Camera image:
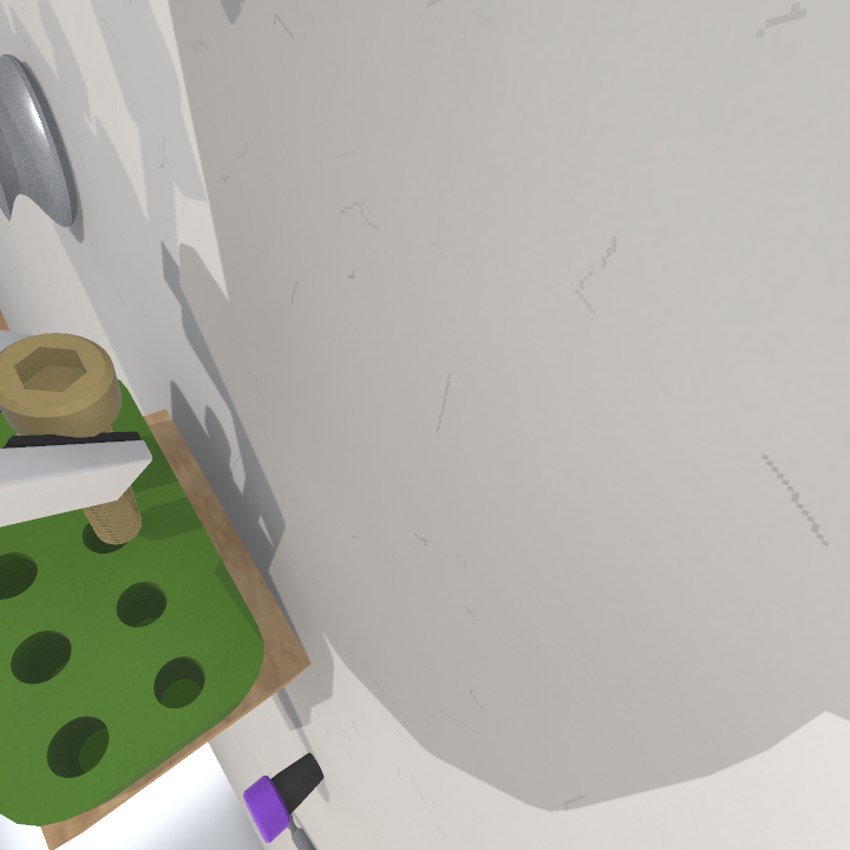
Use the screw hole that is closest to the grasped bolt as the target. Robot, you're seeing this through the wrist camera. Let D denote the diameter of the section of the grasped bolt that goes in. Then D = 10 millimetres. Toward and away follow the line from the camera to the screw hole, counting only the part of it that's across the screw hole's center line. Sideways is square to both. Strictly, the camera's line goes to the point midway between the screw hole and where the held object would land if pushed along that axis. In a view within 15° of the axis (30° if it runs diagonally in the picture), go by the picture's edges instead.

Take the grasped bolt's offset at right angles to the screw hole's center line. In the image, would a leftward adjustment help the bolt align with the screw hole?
Yes

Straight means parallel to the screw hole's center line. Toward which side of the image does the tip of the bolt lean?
Right
